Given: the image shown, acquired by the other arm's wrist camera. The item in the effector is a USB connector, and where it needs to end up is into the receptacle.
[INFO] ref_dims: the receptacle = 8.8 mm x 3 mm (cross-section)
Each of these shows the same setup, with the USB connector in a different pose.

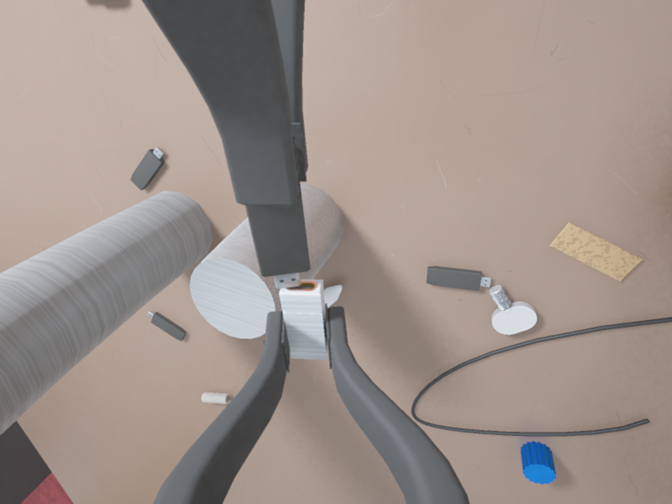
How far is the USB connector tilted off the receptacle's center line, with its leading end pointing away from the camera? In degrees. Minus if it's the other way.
0.1

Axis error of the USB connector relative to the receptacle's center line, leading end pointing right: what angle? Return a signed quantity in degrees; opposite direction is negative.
0.3

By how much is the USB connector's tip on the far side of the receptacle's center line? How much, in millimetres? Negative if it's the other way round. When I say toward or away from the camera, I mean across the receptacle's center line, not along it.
1.0

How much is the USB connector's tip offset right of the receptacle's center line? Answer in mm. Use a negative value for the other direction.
-3.9

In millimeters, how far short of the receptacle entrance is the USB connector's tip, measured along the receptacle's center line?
0.2 mm

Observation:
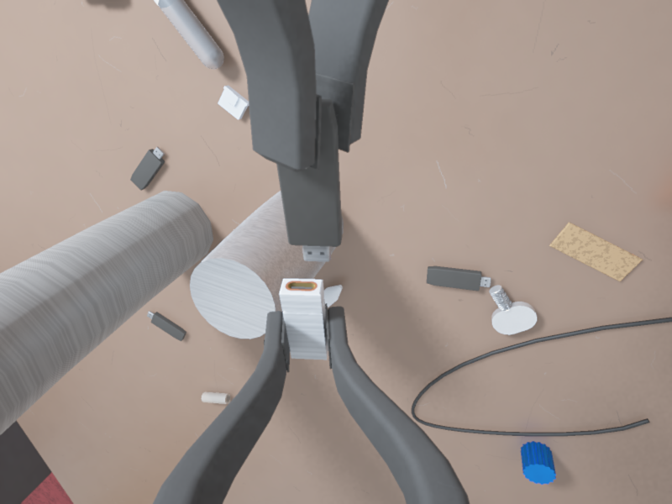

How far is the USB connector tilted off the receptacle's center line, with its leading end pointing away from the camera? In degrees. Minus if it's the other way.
0.0

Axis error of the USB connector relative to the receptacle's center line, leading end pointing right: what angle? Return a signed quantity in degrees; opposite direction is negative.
0.0

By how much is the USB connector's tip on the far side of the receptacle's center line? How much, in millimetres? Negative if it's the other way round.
-1.3

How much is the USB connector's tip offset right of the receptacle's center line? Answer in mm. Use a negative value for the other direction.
5.9

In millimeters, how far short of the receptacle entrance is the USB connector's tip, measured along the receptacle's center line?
11.3 mm

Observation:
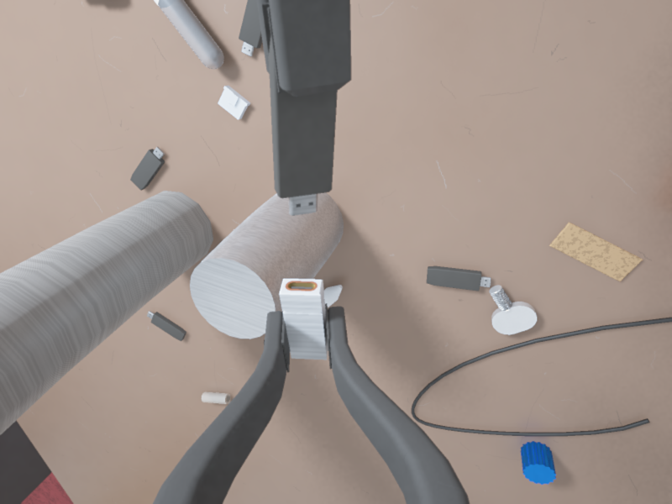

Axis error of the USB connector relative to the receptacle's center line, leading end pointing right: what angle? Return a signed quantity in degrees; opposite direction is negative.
-5.8

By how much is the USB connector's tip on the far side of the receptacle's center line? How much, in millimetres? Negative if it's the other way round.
2.9

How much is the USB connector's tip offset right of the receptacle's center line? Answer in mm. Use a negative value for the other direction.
3.3

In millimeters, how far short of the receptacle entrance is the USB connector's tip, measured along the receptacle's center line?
25.6 mm

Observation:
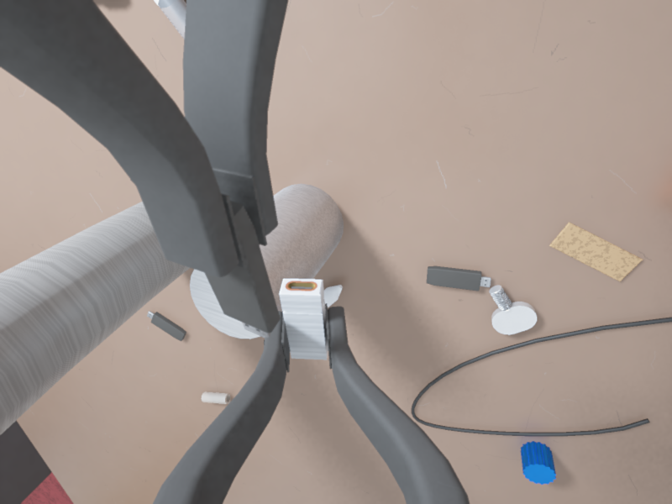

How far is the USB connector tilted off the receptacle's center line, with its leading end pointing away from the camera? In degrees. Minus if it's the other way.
8.8

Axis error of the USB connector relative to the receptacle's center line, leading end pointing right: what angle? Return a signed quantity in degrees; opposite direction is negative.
2.6

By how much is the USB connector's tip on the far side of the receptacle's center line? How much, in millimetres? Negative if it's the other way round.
-16.7

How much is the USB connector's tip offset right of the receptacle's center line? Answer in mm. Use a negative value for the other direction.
-15.1

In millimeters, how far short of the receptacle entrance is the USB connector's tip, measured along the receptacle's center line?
2.4 mm

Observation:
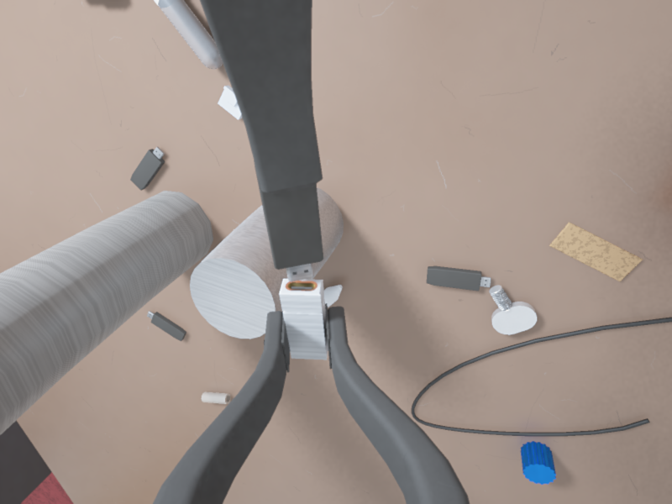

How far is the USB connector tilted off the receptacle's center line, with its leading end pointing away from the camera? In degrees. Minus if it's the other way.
-1.8

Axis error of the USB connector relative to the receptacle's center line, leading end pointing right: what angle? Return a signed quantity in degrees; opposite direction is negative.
0.4

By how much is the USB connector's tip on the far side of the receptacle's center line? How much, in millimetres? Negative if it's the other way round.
1.3

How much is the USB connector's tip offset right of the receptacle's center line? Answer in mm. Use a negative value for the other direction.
0.3

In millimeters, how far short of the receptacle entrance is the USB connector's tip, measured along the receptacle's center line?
2.3 mm

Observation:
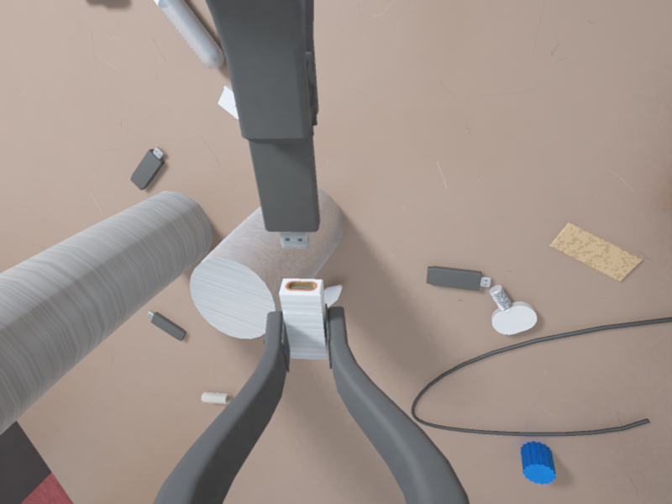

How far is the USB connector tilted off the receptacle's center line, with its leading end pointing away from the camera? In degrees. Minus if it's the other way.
0.0

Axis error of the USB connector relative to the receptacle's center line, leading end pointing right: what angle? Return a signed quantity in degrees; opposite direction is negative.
0.0

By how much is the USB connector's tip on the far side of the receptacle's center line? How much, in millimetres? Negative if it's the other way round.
0.0

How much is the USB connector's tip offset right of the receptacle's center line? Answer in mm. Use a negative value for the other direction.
0.0

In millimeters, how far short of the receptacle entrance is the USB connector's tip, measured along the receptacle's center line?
16.1 mm

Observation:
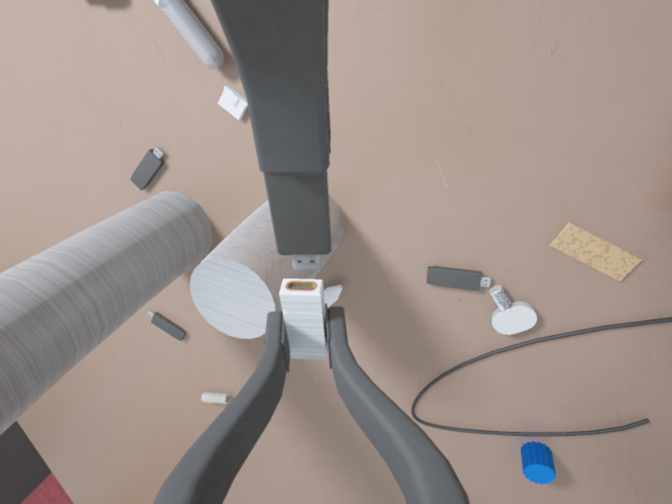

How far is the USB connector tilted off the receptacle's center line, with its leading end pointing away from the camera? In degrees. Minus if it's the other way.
2.0

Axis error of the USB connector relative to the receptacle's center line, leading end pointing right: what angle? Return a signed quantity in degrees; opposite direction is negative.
-0.1

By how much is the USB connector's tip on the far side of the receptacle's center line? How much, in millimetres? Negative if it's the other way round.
-3.3

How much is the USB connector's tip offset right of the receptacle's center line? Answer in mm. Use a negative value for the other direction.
2.5

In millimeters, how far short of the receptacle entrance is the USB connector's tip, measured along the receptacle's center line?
10.4 mm

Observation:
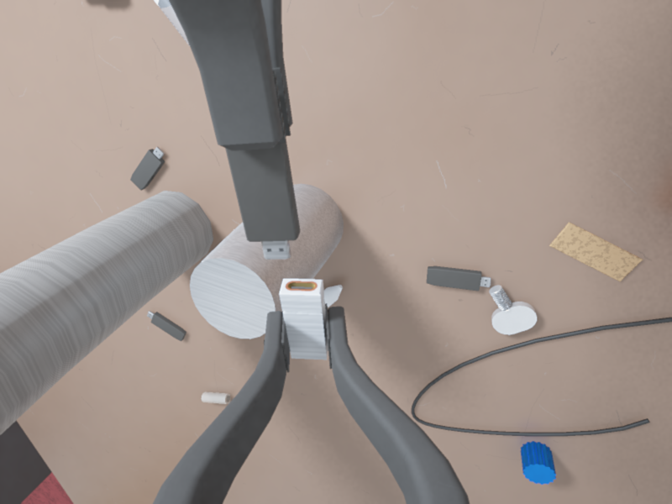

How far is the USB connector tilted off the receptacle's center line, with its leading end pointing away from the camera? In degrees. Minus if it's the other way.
-8.3

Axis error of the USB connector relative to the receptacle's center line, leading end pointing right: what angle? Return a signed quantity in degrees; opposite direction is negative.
1.1

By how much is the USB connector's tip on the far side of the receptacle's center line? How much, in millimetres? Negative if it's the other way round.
1.2

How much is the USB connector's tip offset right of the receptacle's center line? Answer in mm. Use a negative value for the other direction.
-5.7

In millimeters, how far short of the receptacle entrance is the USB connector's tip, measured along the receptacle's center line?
12.1 mm
